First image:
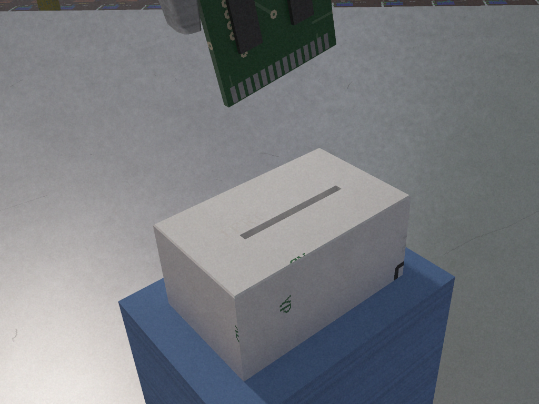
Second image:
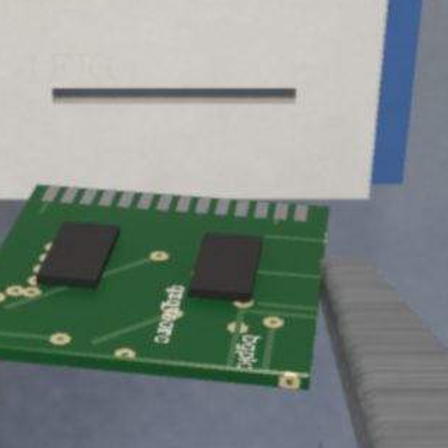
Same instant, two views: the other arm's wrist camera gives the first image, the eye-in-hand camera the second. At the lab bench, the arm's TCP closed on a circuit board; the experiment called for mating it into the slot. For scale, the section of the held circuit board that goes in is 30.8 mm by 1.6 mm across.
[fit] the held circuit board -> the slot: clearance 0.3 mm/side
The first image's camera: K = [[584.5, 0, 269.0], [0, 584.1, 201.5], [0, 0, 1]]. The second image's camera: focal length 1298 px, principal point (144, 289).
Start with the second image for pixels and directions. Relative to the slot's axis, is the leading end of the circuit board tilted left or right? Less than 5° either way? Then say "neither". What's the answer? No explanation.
Right
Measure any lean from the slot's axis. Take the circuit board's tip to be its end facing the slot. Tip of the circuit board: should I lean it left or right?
Left.
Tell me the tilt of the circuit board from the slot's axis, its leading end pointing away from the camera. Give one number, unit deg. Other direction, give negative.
1
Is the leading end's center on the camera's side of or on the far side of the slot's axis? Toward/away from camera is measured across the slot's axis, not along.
Camera's side
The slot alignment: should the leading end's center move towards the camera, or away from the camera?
Away
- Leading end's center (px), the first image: (282, 74)
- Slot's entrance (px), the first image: (293, 210)
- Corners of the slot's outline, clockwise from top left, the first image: (239, 235), (335, 185), (341, 188), (245, 239)
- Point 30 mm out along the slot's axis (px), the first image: (289, 99)
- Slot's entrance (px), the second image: (174, 95)
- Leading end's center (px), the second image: (181, 201)
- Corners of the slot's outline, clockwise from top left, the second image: (52, 87), (296, 87), (295, 103), (52, 103)
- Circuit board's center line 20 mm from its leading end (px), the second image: (148, 295)
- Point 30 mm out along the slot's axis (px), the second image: (179, 197)
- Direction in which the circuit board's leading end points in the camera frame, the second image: [0.17, -0.49, 0.86]
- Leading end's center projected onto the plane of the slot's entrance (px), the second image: (174, 80)
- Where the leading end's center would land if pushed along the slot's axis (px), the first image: (287, 207)
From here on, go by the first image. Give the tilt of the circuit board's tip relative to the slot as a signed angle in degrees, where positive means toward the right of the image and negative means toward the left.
+8°
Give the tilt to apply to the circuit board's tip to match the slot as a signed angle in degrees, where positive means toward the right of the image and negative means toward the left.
-8°
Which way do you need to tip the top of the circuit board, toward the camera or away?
away
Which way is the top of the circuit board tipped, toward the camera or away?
toward
